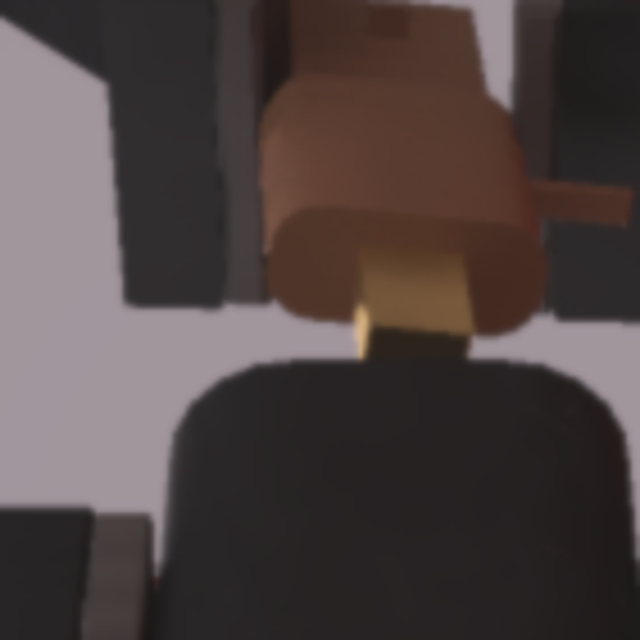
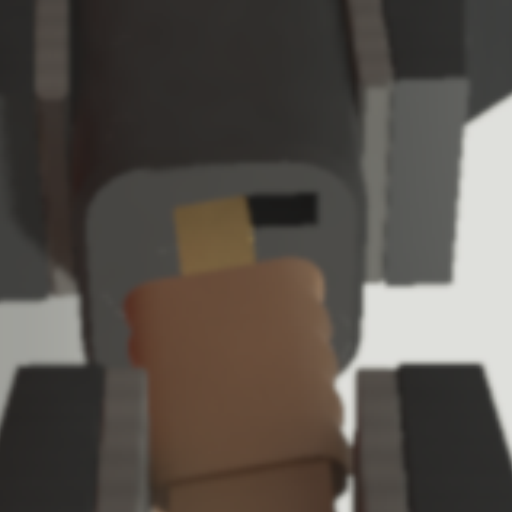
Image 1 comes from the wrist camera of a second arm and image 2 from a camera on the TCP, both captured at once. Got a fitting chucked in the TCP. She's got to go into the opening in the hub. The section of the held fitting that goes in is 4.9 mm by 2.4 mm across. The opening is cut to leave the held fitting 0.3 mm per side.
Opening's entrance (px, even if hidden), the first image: x=310, y=442
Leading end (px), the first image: x=417, y=351
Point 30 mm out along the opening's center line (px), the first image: x=322, y=96
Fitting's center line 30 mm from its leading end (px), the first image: x=382, y=80
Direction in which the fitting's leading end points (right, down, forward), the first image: [0.06, 0.53, -0.84]
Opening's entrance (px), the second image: x=278, y=210
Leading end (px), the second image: x=211, y=212
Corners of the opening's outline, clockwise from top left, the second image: x=238, y=194, x=319, y=191, x=318, y=225, x=238, y=228
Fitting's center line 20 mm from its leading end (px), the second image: x=244, y=444
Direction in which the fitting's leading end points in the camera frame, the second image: [-0.11, -0.76, 0.64]
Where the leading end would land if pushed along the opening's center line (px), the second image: x=209, y=182
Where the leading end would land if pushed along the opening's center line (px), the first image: x=417, y=393
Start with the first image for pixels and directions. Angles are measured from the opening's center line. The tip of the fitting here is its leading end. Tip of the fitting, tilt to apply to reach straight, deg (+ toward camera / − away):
-6.7°
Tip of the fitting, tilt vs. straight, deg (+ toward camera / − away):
6.7°
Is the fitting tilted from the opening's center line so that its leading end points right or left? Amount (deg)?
Right, 3.1°
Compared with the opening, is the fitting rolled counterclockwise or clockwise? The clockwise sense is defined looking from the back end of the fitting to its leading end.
Counterclockwise
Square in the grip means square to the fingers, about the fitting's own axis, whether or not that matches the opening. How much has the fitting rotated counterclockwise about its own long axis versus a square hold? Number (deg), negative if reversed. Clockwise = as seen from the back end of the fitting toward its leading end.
7.4
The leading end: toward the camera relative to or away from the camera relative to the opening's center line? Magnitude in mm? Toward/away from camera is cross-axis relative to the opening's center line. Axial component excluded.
Toward, 2.8 mm
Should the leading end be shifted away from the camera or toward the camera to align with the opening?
Away
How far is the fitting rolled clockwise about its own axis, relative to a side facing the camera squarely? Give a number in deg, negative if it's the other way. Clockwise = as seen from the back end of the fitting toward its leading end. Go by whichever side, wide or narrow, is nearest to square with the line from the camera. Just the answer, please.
-14.5
